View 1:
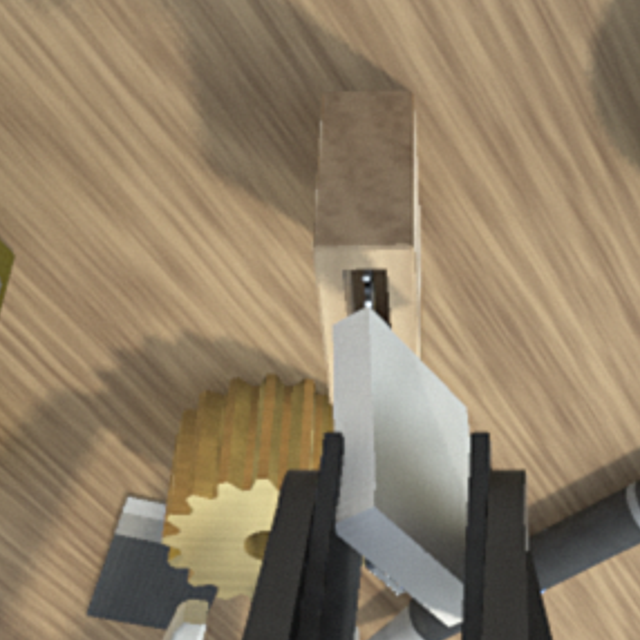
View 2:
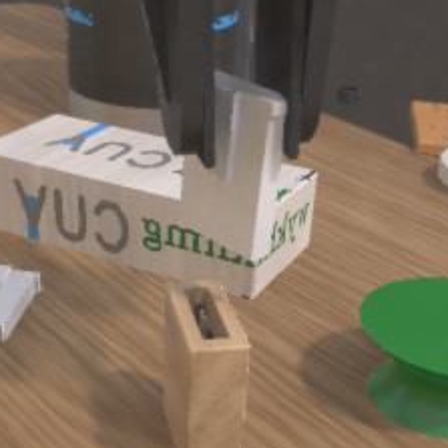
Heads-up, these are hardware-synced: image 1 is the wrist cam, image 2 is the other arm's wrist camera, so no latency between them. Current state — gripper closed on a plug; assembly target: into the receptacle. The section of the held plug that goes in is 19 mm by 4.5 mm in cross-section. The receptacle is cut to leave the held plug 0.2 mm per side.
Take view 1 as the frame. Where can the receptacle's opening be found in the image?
(370, 332)
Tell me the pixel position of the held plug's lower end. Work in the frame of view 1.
(401, 365)
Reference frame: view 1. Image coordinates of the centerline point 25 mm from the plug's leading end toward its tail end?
(412, 551)
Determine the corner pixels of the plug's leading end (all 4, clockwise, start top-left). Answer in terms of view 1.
(332, 322), (368, 304), (466, 405), (432, 421)
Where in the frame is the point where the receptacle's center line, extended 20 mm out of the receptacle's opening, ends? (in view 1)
(366, 463)
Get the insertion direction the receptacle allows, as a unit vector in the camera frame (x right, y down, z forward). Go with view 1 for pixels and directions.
[-0.06, -0.75, 0.66]
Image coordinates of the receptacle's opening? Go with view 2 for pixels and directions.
(205, 312)
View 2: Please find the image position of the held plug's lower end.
(222, 239)
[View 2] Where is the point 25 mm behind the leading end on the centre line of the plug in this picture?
(237, 97)
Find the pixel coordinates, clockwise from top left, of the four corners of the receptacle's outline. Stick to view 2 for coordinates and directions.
(182, 288), (207, 286), (230, 337), (203, 339)
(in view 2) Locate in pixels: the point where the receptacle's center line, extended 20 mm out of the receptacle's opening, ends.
(210, 207)
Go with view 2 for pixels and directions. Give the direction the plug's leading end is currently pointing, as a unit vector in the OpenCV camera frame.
[-0.09, 0.79, 0.61]
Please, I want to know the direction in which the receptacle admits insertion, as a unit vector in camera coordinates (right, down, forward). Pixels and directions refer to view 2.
[-0.05, 0.79, 0.61]
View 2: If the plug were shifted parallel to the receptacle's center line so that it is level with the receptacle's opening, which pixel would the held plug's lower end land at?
(219, 295)
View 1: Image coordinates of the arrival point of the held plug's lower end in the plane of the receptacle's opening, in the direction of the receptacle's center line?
(402, 293)
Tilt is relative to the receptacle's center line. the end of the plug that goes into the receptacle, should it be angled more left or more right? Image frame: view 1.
right
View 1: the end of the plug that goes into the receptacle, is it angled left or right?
left
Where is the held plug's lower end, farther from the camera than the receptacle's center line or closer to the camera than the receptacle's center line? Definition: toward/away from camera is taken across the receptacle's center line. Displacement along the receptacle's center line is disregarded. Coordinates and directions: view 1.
closer
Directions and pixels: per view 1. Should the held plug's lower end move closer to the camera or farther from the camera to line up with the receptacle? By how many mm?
farther, 6.1 mm
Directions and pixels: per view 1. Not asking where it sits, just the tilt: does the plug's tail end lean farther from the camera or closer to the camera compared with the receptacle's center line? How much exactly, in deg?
farther, 0.3°
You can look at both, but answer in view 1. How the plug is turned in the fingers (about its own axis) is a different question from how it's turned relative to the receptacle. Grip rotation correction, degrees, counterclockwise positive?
-29.4°
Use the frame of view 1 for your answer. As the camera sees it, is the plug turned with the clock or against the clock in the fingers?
against
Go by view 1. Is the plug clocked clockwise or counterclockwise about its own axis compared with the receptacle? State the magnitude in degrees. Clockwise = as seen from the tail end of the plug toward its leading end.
counterclockwise, 31.1°
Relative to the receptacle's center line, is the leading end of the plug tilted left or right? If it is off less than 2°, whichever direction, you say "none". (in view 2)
left
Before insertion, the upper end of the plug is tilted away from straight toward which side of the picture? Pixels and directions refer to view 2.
Right
